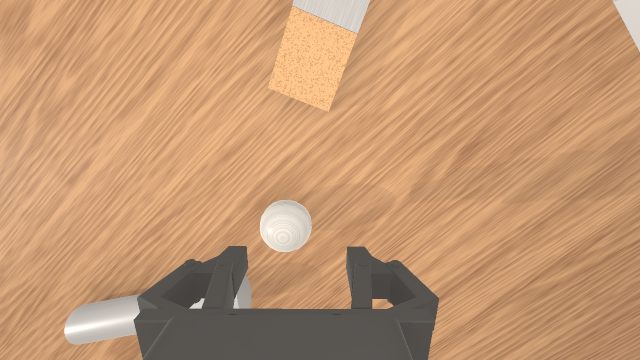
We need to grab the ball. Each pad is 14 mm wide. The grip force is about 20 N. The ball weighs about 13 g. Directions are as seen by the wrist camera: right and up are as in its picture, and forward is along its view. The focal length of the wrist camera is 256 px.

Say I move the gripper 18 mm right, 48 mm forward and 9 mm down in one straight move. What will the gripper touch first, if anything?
The ball
